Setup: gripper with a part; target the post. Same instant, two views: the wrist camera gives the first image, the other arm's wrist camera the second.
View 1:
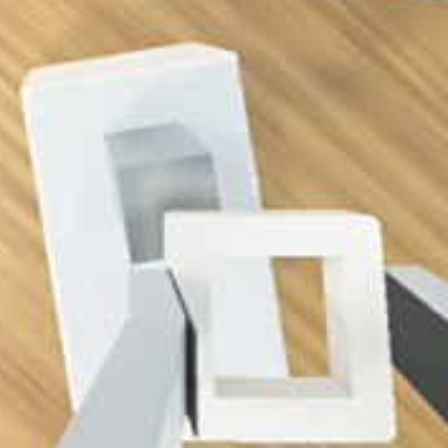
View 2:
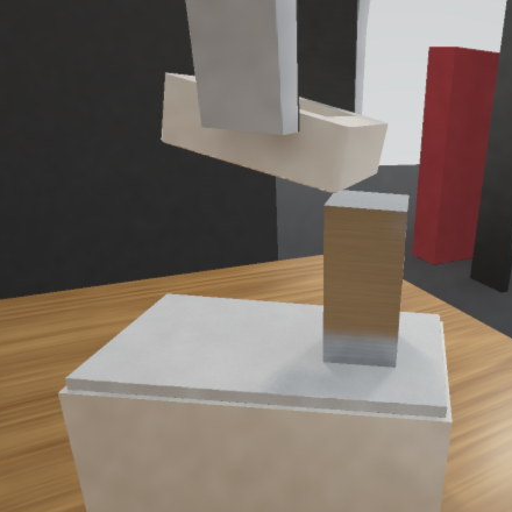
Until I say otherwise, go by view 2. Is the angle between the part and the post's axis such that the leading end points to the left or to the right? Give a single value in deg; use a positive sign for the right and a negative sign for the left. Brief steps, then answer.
Leading end at (282, 159)
10 mm back along its center line: (289, 118)
If it were straight, that would be at (281, 117)
The difference has a component of 7.5 px to the right
At about 4.15 px/mm, that's 7.5 / 4.15 = 1.8 mm
Its tail end leans asin(1.8 / 10) = 10° that way, so its leading end points to the left
Answer: -10
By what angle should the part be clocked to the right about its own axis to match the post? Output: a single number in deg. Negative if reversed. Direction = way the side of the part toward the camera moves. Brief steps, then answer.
Across its leading end, its midline runs from (207, 136) to (359, 182)
Matched to the post, that would run from (201, 137) to (362, 180)
So it's rolled about 9° to the left
Answer: 9
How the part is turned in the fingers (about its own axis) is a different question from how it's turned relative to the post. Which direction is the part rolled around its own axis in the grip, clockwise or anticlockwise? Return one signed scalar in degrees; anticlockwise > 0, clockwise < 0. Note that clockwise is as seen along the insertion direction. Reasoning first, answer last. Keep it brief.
Across its leading end, its midline runs from (207, 136) to (359, 182)
Square in the fingers, that would run from (206, 136) to (360, 182)
So it's rolled about 0°
Answer: 0
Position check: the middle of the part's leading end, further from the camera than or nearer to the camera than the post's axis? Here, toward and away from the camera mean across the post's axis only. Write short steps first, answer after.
View 2: leading end at (282, 159), post at (369, 199)
View 1: leading end at (263, 310), post at (171, 209)
Let g be the gap along the axis, d the offset away from view 2's camera, and s the offset to the right in view 2
s ≈ -23.4 mm
In view 2 it looks 8.8 mm out along the axis: 0.98 g + 0.21 d + 0.02 s = 8.8
In view 1 it looks 6.7 mm across the axis (right is positive): -0.98 d + 0.18 s = 6.7
Solving: g = 11.8 mm, d = -11.1 mm
Answer: nearer
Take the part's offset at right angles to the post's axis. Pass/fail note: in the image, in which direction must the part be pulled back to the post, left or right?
Right
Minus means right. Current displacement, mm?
23.4 mm
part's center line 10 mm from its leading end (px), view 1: (274, 321)
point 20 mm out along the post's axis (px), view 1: (185, 235)
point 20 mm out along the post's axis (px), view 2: (372, 127)
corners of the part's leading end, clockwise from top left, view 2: (157, 140), (244, 133), (378, 173), (335, 194)
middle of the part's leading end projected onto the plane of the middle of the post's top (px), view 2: (283, 205)
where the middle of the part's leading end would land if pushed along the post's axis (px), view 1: (249, 290)
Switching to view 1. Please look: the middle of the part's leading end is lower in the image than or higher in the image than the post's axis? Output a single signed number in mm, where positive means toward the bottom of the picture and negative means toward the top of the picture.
18.7
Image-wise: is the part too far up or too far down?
Too far down
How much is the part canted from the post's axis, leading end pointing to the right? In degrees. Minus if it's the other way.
2
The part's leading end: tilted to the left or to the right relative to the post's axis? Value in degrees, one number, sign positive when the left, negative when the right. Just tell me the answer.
-2
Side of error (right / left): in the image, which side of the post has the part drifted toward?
Right
